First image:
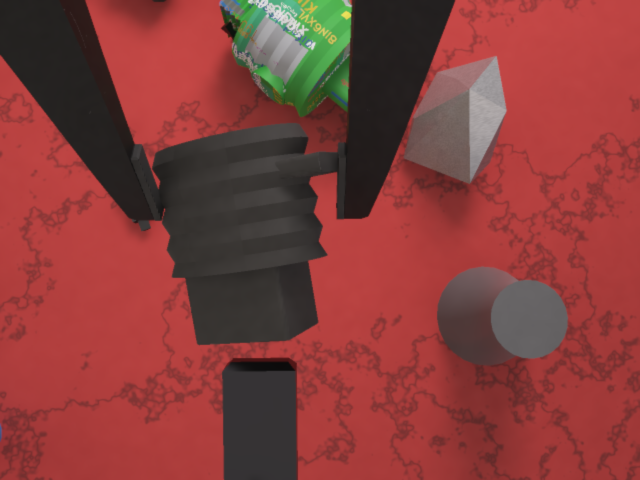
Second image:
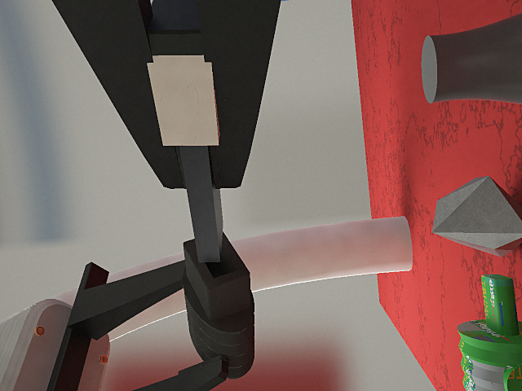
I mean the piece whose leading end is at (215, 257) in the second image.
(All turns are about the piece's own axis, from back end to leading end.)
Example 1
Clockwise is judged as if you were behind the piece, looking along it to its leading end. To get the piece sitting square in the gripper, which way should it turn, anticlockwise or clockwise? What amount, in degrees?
Anticlockwise, 26°
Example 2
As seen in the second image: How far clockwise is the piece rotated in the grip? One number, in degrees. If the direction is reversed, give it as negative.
-26
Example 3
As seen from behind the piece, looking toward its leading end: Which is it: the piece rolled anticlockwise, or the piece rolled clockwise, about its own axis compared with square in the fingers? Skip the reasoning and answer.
Clockwise
